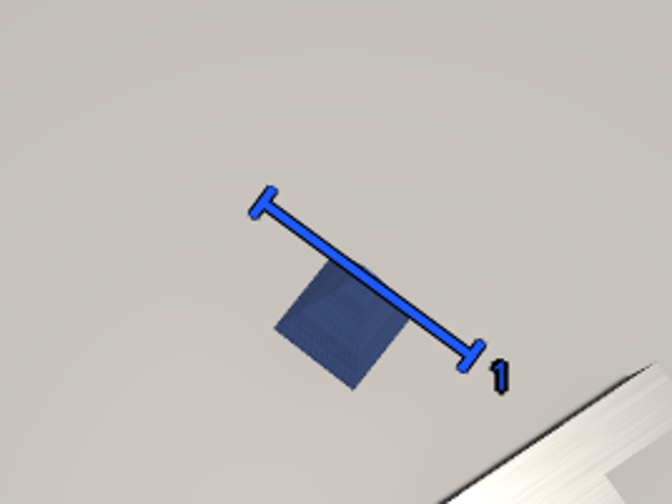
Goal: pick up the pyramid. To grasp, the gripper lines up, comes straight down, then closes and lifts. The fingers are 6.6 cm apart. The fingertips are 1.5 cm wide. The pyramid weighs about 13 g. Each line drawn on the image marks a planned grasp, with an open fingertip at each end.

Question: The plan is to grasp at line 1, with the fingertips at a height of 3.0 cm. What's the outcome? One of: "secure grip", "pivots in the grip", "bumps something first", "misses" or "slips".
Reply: secure grip
